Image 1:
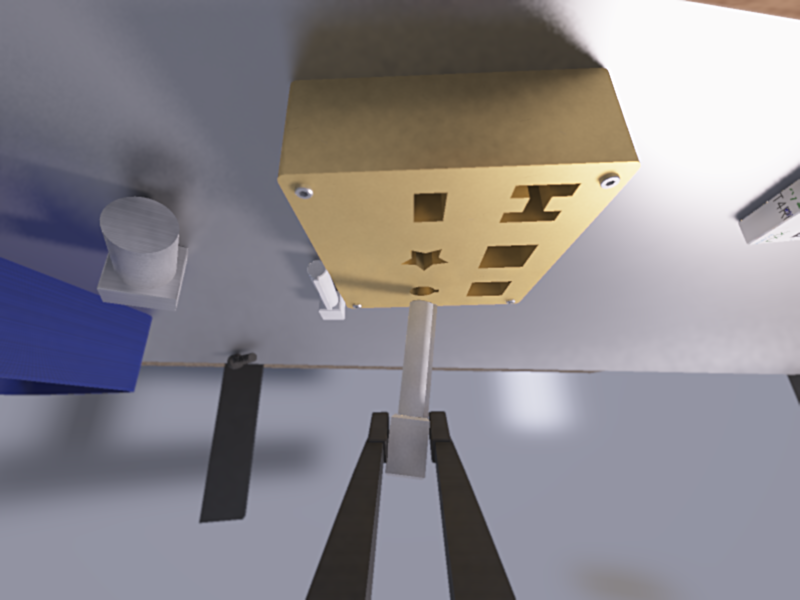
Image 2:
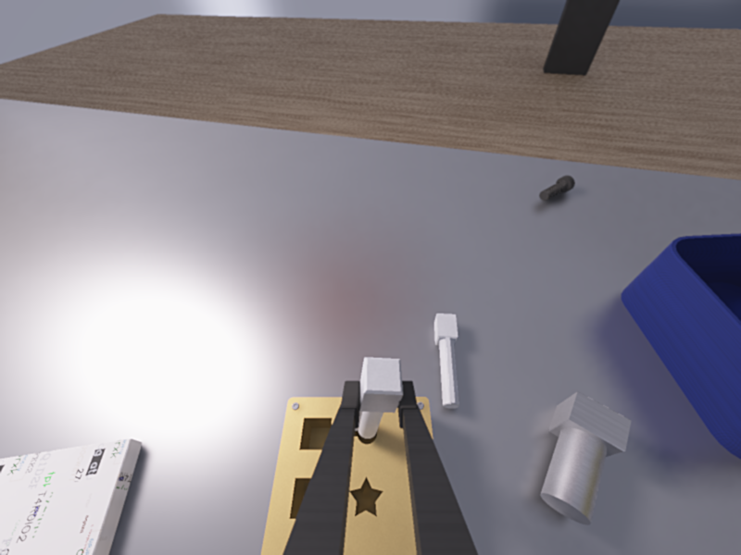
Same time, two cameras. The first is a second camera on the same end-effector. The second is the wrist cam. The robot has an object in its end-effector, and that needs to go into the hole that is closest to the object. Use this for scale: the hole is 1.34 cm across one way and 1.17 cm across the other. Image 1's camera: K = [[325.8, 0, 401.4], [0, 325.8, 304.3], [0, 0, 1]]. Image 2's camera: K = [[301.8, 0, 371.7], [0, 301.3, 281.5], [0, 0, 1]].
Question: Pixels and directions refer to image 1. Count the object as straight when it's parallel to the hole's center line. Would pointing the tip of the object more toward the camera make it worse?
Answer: Yes

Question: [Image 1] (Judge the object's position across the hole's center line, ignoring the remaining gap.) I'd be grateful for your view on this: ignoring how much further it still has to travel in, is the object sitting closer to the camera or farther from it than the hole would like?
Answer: farther

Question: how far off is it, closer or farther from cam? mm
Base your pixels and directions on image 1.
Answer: farther, 1.2 mm

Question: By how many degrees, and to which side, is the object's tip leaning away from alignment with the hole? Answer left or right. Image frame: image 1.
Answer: 8 degrees, right

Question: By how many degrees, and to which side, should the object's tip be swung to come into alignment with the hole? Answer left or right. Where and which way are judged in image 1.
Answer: 8 degrees, left
